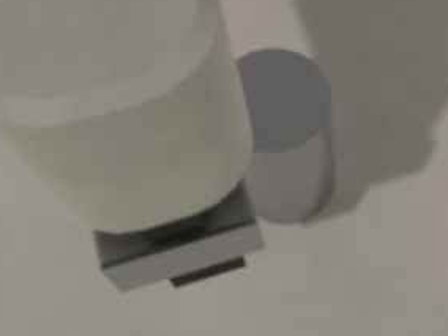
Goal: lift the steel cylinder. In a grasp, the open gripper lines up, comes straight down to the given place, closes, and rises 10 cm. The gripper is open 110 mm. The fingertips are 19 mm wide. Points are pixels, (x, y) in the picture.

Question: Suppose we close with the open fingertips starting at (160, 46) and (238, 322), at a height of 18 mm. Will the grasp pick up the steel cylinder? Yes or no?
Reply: No
